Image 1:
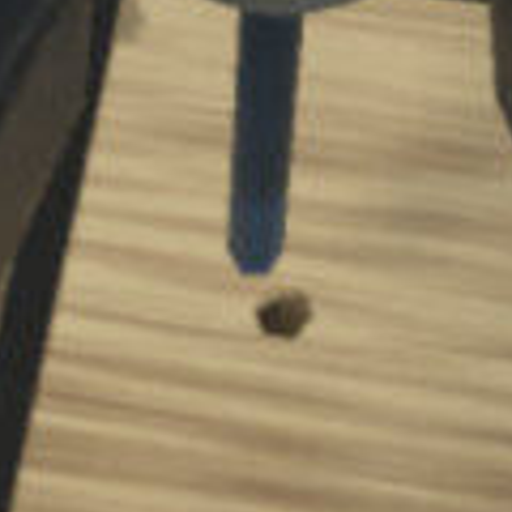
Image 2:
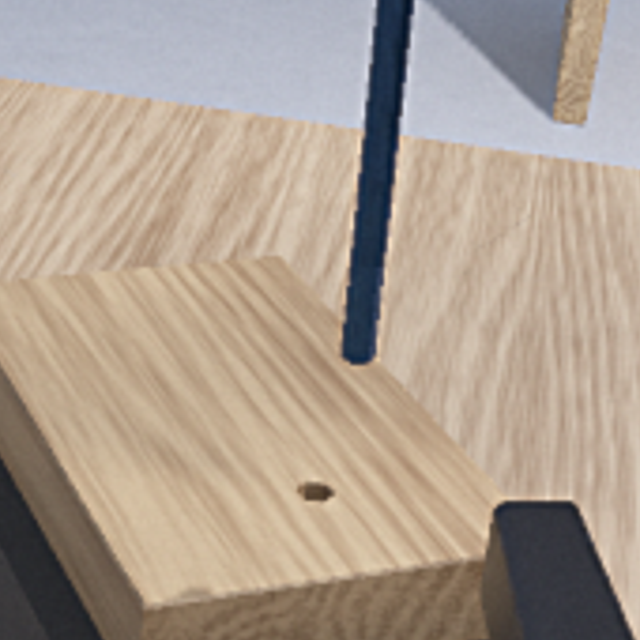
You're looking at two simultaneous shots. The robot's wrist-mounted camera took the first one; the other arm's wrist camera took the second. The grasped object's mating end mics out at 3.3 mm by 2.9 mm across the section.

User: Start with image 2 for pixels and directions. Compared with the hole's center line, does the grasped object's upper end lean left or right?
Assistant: left
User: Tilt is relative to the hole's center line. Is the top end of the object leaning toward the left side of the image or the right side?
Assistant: Left side
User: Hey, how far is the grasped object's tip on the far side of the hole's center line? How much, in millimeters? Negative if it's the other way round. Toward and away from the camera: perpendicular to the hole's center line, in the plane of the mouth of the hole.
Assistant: 0.4
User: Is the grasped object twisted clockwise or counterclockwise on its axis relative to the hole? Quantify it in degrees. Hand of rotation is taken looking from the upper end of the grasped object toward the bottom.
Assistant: counterclockwise, 10°
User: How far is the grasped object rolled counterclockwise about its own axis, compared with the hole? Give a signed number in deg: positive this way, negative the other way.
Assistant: 10
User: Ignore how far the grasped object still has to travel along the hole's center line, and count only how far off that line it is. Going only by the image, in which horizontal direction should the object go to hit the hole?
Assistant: Leftward
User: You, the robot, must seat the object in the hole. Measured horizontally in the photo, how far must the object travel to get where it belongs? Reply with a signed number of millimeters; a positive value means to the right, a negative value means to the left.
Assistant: -2.3 mm
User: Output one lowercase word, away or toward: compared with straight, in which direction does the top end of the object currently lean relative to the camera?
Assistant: away
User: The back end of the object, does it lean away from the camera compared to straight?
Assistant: Yes
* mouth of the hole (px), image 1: x=282, y=309
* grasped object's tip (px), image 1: x=255, y=251
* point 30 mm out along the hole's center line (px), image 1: x=262, y=112
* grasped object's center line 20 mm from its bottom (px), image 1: x=264, y=115
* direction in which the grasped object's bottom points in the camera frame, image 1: [-0.03, 0.56, 0.83]
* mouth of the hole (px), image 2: x=314, y=491
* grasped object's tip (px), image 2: x=357, y=359
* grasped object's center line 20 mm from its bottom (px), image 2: x=378, y=158
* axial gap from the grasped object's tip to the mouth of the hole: 14.9 mm
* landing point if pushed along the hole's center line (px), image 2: x=338, y=492
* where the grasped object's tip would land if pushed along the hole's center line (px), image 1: x=265, y=341
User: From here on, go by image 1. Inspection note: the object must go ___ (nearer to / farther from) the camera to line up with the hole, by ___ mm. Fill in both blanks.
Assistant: Farther from, 1.9 mm
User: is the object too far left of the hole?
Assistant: yes
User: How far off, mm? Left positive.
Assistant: 1.3 mm
